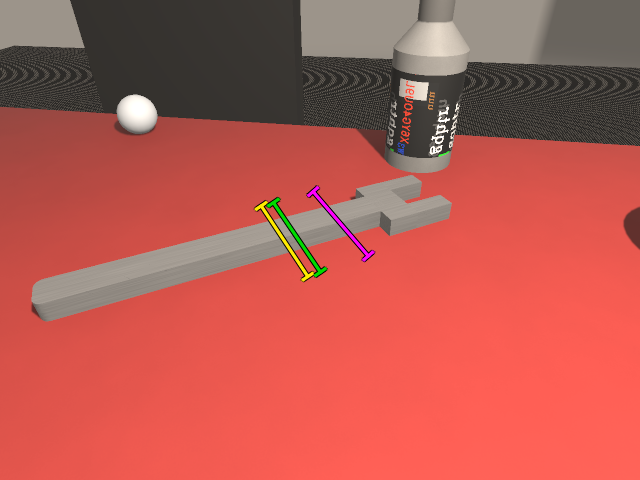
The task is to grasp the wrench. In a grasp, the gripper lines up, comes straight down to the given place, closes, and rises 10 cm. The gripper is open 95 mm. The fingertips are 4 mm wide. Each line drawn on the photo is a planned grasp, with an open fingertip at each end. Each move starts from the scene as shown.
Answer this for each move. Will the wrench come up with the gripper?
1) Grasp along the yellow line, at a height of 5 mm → Yes
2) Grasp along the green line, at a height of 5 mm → Yes
